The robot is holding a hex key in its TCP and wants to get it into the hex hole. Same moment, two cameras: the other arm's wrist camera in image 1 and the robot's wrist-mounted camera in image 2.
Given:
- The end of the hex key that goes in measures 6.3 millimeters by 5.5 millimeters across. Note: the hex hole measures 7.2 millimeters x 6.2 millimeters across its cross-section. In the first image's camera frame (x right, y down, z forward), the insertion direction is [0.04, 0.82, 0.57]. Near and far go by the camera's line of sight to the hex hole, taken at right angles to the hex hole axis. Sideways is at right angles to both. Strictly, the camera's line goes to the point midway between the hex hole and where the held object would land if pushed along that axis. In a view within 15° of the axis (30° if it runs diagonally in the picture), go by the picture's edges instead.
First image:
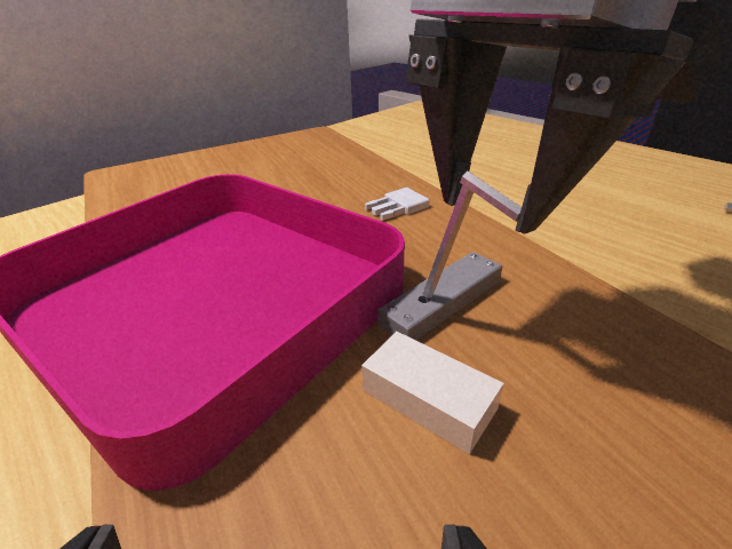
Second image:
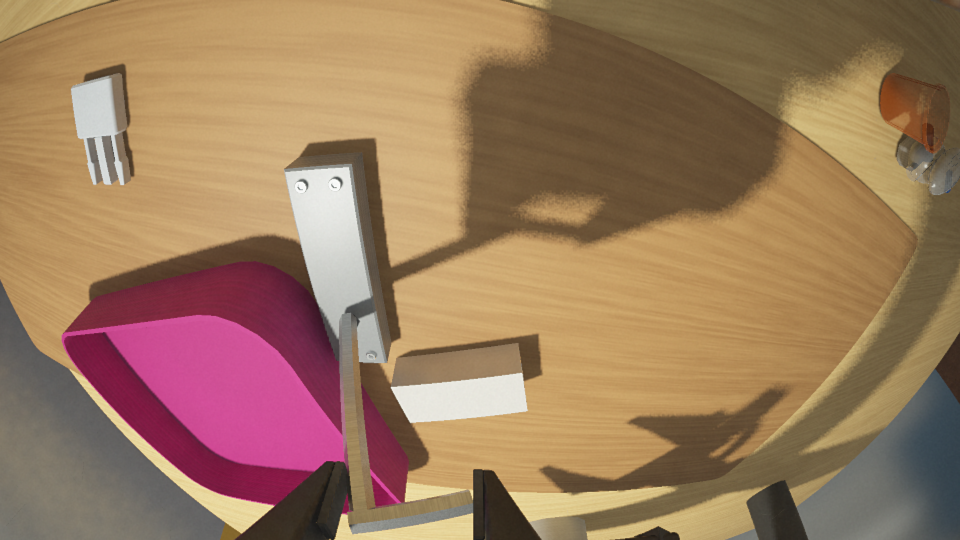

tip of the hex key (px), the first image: (427,294)
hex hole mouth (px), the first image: (424,299)
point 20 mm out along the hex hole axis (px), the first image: (426,268)
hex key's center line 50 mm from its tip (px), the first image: (455,223)
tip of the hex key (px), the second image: (347,318)
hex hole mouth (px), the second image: (350,320)
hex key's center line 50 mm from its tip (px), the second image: (354,441)
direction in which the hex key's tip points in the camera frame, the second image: [-0.27, -0.55, 0.80]
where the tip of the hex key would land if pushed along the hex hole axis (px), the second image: (349,315)
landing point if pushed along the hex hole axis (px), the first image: (427,296)
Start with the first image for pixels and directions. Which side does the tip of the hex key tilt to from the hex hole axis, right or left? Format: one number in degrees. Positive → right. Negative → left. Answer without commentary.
-12
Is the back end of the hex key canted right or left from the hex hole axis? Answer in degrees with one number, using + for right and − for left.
12
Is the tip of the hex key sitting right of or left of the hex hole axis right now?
right
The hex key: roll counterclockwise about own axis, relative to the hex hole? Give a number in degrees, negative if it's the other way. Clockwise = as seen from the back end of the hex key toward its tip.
-1
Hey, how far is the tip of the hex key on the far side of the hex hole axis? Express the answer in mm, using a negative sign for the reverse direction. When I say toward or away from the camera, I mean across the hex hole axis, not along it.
2
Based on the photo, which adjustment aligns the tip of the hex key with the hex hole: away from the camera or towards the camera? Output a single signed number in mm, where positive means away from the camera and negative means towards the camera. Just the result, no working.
-2
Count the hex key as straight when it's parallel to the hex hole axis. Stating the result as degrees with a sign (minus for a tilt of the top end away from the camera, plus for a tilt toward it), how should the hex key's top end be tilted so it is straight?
-10°
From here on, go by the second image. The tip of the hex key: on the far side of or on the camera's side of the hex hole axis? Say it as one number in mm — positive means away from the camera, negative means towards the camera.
-2
